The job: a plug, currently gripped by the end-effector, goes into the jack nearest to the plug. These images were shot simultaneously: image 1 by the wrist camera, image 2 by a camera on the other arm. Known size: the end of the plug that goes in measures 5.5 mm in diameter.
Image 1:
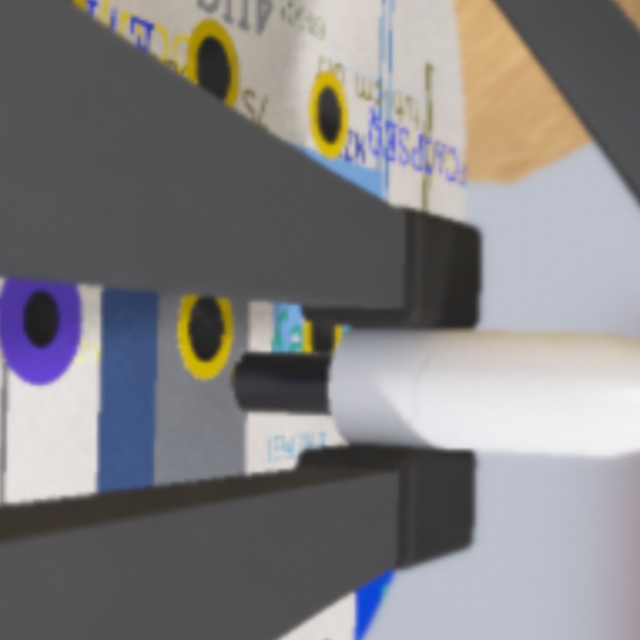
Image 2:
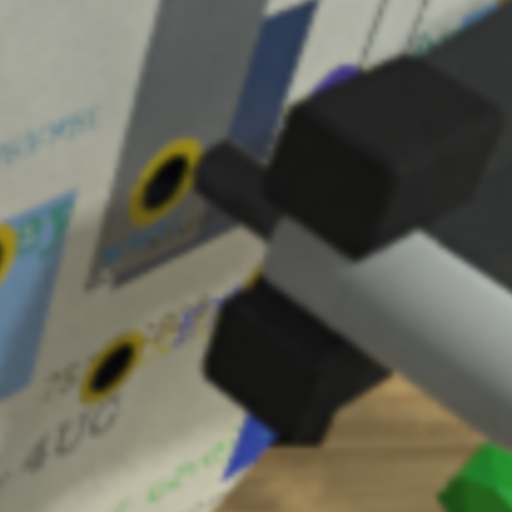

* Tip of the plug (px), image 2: (206, 161)
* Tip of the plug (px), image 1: (241, 381)
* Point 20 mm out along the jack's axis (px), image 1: (414, 333)
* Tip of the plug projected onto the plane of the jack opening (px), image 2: (176, 140)
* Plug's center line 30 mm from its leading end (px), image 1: (565, 393)
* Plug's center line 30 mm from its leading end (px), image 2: (493, 363)
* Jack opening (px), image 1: (206, 328)
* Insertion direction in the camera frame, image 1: [-0.96, -0.03, 0.28]
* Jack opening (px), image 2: (164, 182)
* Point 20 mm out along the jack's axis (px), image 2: (338, 308)

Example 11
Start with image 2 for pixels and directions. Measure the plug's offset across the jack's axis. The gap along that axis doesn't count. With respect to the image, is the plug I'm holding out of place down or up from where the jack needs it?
up

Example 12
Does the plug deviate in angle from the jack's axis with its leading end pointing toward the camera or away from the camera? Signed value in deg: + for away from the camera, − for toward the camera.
0

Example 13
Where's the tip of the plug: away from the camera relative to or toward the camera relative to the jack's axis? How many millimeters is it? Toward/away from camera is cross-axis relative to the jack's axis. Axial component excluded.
Toward, 2.9 mm

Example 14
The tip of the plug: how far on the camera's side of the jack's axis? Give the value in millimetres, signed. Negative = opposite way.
+2.9
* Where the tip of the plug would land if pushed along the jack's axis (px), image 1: (205, 380)

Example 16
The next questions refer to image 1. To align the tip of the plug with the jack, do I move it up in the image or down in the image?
Up

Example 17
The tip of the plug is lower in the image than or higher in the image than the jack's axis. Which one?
Lower
